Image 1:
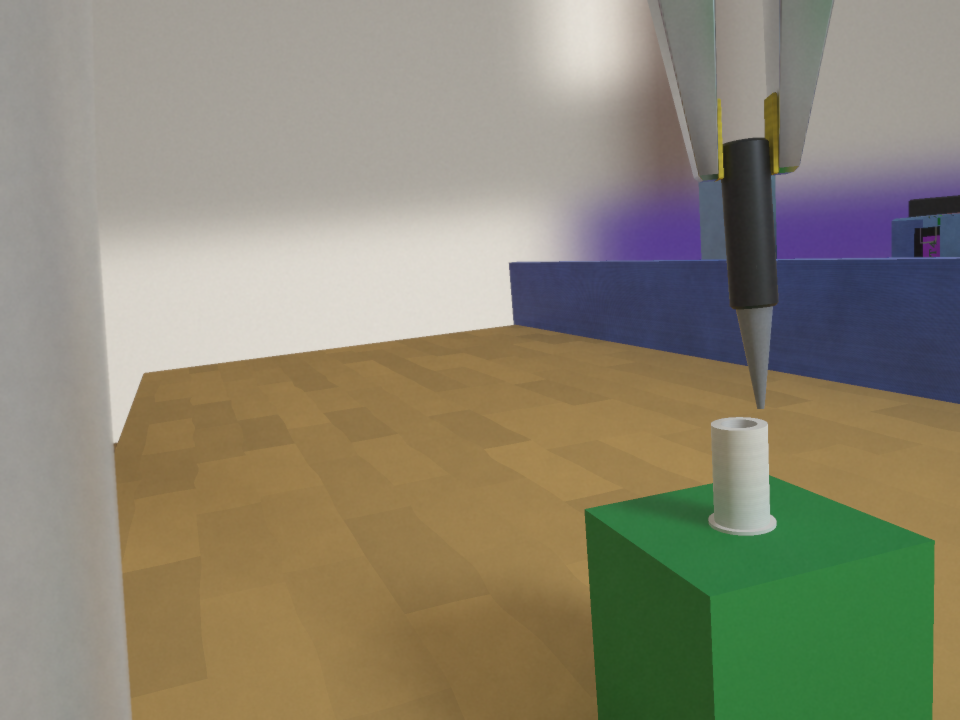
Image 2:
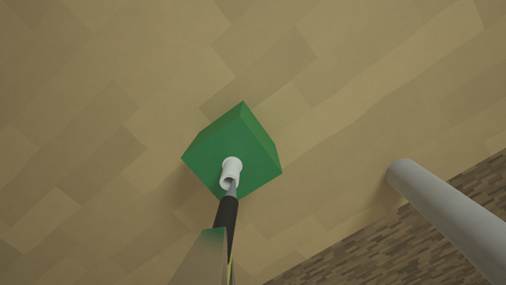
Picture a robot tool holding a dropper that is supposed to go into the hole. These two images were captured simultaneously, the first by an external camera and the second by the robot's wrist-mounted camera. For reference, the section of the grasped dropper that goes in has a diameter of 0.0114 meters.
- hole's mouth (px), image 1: (738, 423)
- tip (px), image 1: (760, 408)
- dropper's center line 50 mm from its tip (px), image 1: (750, 255)
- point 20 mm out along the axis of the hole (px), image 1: (737, 365)
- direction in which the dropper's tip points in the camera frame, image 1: [0.11, 0.99, 0.11]
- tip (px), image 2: (234, 179)
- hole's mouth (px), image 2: (229, 182)
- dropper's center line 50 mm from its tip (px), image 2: (226, 217)
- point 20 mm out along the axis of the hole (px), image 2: (226, 194)
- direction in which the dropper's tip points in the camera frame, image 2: [0.04, -0.39, 0.92]
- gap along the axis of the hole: 6.6 mm
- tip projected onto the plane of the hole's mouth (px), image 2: (235, 176)
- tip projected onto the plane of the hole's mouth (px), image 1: (761, 428)
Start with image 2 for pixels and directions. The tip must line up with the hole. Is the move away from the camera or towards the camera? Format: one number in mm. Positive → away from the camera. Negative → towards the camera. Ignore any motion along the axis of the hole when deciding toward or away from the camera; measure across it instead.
7.8
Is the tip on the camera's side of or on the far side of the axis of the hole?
camera's side
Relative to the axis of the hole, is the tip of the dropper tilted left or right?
right
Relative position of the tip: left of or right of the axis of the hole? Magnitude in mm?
right, 4.5 mm
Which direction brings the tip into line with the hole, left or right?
left
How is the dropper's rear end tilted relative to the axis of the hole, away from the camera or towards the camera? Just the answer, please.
away
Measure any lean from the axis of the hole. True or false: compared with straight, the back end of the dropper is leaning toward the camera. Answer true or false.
false
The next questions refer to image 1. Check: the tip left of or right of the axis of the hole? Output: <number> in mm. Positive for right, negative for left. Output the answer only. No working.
7.0
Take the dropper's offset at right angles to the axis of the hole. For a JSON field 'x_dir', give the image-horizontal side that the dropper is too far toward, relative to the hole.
right
